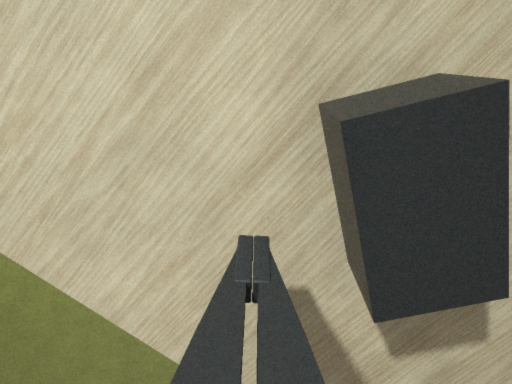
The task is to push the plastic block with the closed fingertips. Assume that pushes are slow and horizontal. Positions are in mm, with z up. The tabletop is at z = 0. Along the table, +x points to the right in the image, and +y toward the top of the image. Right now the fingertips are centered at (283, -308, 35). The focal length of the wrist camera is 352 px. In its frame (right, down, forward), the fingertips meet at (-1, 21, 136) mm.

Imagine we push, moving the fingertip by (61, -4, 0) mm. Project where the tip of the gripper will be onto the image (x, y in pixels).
(409, 254)

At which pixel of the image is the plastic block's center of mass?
(407, 194)

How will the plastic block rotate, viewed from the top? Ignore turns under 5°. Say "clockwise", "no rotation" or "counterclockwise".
counterclockwise
